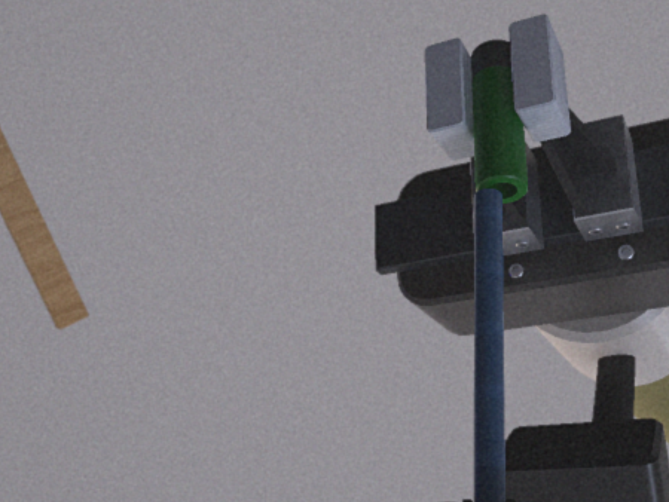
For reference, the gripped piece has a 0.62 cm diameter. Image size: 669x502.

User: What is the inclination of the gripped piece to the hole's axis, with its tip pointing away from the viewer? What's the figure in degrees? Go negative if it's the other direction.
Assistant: -1

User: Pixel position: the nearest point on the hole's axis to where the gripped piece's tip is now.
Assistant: (502, 197)

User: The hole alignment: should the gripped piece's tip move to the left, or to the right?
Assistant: right

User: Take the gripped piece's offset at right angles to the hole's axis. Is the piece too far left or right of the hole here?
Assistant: left

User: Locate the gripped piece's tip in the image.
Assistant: (488, 195)

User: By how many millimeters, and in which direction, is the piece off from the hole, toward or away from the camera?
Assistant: 1.3 mm toward the camera

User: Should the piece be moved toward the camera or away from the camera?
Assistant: away from the camera

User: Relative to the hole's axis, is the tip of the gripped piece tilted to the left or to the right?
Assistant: right

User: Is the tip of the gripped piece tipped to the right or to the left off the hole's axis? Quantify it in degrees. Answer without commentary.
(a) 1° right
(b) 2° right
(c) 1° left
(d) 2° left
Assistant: b

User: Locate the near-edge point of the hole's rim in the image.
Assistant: (501, 182)

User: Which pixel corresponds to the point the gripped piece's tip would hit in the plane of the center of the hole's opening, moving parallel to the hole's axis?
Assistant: (488, 188)

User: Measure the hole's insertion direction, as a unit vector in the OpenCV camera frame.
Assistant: [0.00, -0.90, 0.43]

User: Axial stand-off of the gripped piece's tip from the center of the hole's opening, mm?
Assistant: 1.8 mm

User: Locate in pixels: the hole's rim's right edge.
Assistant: (517, 190)

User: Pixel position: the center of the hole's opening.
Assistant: (501, 190)

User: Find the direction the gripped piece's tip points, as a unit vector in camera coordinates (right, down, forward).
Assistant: [0.03, -0.91, 0.41]
